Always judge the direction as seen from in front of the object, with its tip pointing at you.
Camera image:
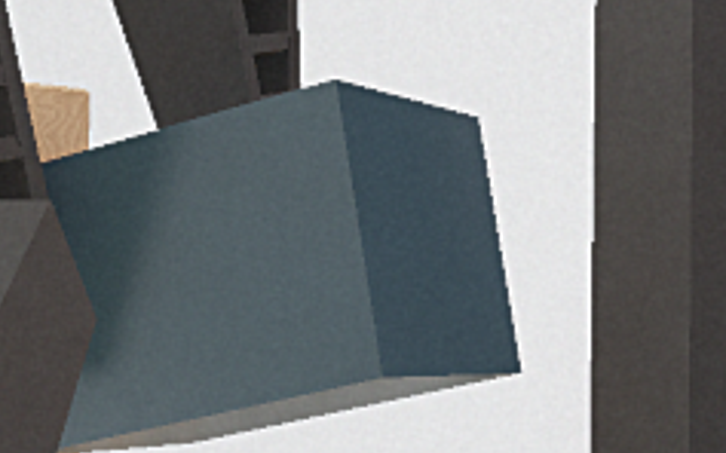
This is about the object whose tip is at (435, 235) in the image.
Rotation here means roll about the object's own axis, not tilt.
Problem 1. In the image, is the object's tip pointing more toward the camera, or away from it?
Toward
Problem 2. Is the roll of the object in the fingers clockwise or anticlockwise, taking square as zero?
Clockwise
